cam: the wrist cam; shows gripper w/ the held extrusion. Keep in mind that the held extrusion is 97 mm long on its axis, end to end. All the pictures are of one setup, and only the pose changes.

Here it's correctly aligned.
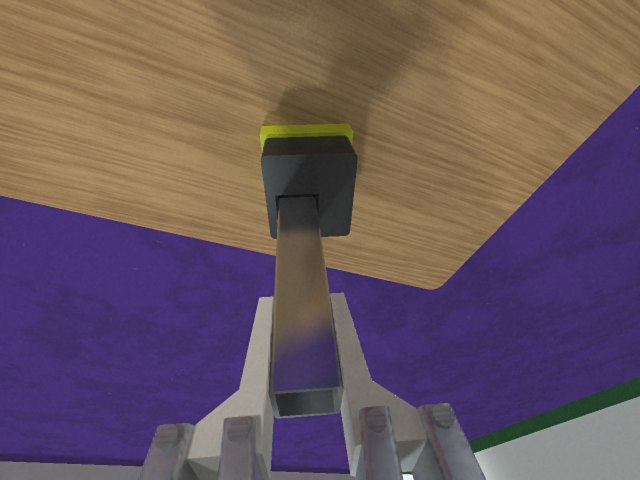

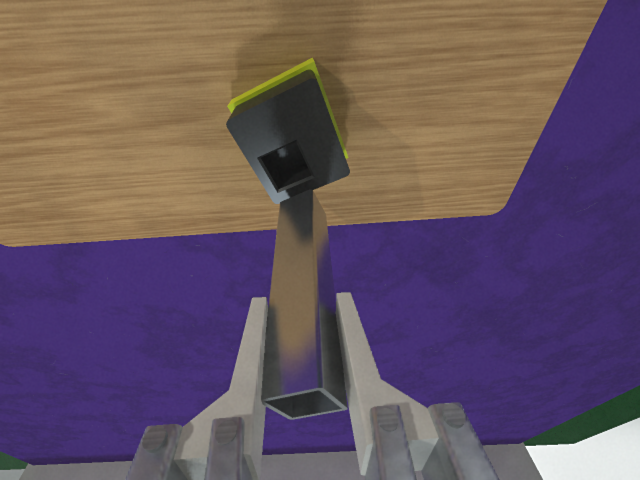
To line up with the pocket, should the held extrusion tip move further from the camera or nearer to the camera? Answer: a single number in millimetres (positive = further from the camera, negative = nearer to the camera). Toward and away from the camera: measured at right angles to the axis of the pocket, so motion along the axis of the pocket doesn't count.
-20
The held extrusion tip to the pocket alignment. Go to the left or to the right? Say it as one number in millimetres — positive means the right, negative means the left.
-9
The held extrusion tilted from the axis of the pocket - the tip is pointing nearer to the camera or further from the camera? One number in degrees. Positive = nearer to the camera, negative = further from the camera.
2
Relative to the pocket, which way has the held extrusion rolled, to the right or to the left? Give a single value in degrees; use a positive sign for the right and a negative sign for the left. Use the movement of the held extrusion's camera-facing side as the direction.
-2
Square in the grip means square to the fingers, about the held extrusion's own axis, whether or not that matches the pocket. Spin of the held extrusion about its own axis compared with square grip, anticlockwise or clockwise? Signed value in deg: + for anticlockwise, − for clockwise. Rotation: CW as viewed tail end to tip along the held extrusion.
25
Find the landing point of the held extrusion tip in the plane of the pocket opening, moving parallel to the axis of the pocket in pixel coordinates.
(302, 198)

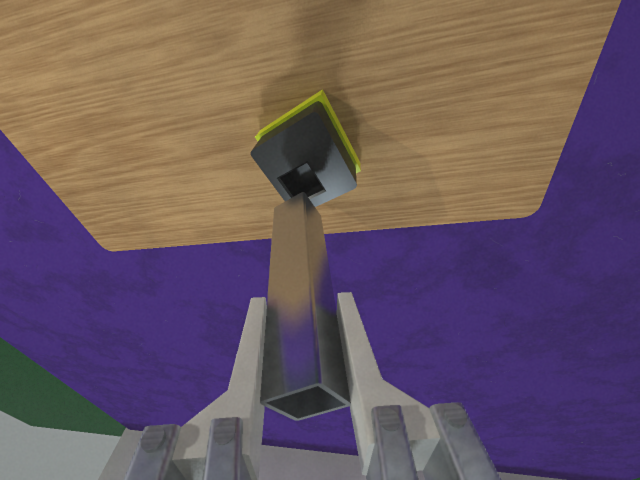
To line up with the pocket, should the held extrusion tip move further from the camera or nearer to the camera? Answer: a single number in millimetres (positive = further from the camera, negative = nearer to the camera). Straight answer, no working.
-2
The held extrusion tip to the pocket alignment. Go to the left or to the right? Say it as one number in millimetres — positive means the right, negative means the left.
-2
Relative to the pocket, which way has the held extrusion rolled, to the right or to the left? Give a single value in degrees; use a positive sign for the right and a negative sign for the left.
1
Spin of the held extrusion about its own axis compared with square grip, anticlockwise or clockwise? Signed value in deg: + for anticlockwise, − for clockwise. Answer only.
30
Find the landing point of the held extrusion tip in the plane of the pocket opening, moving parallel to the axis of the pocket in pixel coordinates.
(304, 187)

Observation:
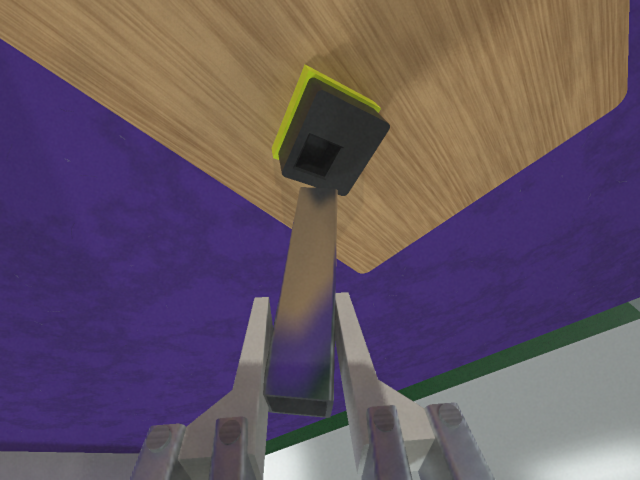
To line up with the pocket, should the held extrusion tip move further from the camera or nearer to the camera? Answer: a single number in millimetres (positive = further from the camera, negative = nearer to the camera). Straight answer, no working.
-9
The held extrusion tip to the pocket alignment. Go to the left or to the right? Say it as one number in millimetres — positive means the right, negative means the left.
9
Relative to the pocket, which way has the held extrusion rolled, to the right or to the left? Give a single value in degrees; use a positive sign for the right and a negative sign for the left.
-26
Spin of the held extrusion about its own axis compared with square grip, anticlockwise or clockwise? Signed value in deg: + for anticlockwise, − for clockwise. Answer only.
0
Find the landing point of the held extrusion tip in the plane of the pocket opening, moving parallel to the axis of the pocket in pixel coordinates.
(309, 176)

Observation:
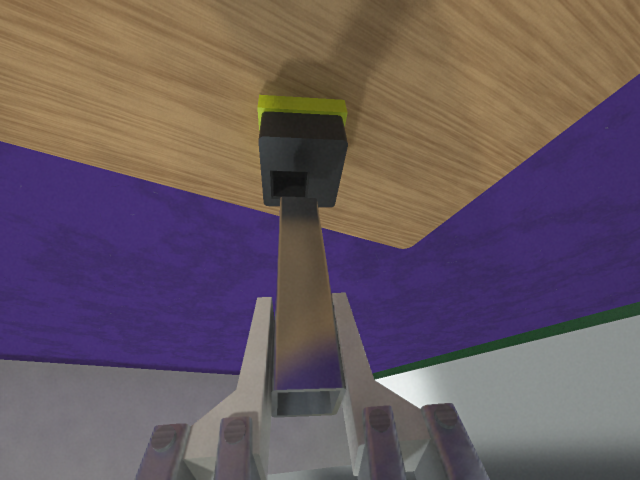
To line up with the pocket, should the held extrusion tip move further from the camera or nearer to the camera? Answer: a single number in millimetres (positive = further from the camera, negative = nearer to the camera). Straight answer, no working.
2
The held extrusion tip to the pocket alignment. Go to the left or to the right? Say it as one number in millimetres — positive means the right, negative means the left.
-5
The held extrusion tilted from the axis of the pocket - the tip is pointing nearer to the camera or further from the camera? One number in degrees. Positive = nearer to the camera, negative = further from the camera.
-14
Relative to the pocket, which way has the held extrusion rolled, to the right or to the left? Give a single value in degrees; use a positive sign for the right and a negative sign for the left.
1
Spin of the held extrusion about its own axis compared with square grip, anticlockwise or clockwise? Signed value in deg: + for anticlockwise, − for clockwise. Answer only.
-6
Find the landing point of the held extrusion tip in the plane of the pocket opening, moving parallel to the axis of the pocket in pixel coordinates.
(297, 183)

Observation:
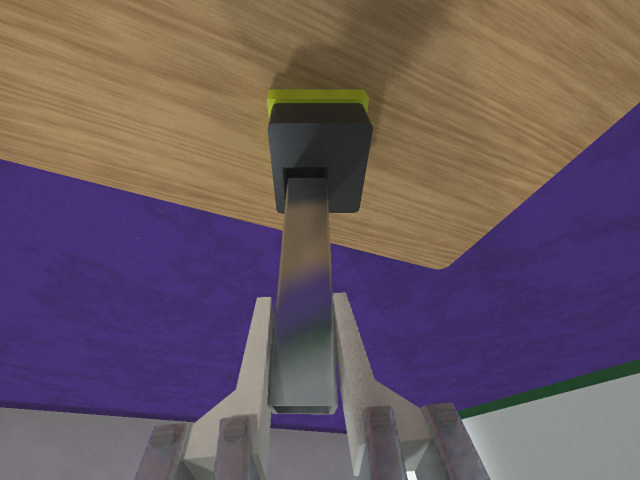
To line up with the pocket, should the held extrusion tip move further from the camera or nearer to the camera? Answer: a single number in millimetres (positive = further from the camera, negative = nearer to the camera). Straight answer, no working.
-2
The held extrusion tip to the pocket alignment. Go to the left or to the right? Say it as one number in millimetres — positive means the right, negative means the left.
-1
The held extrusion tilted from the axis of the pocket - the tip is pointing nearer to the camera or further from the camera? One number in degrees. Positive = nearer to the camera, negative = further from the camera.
6
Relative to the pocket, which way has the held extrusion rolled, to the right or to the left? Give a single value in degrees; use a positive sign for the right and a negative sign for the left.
-1
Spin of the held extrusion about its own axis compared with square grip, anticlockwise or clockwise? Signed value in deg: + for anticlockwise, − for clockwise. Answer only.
0
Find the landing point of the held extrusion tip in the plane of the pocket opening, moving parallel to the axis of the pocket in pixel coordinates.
(307, 189)

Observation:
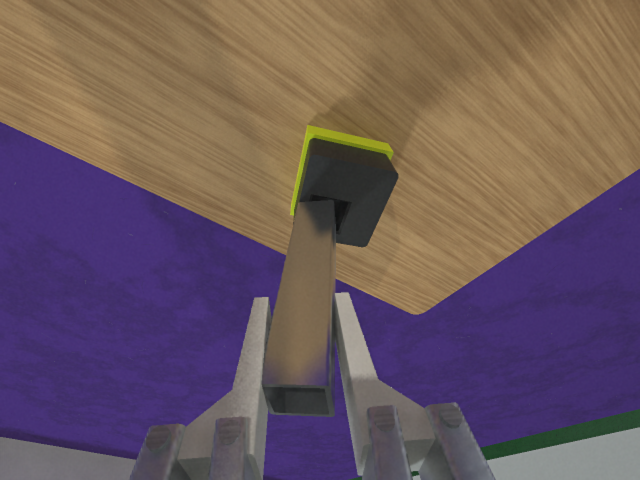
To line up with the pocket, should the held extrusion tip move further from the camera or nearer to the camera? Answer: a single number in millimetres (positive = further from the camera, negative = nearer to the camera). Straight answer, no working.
1
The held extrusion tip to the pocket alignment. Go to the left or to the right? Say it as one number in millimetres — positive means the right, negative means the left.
5
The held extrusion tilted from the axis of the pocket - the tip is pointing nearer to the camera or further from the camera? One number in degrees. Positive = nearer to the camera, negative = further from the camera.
-2
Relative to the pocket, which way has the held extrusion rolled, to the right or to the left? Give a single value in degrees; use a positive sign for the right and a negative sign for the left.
-19
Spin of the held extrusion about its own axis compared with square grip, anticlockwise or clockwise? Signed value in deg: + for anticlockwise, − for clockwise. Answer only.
6
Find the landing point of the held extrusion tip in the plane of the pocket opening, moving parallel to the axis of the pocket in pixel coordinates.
(317, 214)

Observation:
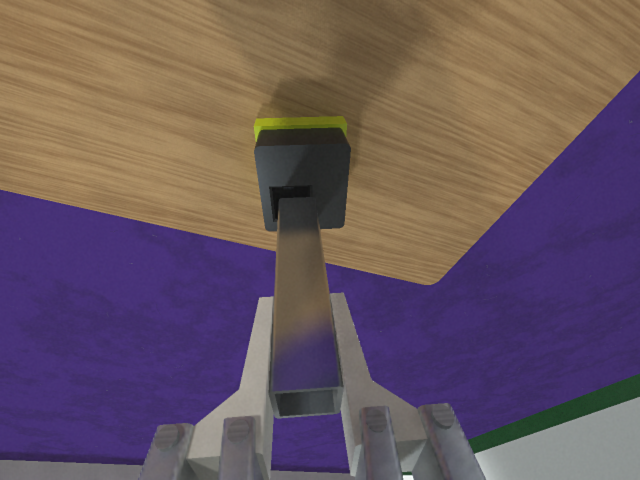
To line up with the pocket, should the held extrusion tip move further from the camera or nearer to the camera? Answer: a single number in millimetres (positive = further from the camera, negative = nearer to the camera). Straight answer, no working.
-4
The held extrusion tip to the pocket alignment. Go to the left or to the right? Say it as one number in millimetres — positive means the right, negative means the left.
-3
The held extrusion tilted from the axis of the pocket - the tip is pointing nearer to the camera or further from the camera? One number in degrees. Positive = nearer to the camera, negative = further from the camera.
0
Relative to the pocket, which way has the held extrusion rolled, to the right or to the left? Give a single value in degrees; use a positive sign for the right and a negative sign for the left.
0
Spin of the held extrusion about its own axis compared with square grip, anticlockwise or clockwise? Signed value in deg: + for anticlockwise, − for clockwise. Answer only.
0
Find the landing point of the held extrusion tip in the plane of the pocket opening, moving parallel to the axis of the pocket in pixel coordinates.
(297, 209)
